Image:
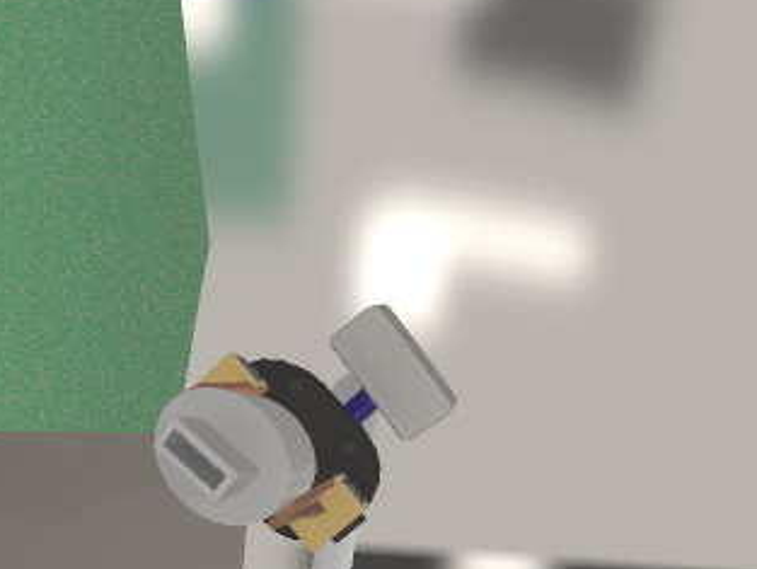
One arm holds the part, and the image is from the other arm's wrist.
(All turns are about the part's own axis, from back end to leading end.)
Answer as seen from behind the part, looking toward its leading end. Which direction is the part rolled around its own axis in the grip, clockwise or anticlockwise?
clockwise

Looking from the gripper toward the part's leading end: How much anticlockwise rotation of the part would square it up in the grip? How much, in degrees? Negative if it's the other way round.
8.1

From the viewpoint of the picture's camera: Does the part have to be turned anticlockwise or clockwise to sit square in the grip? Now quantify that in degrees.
8.1° clockwise
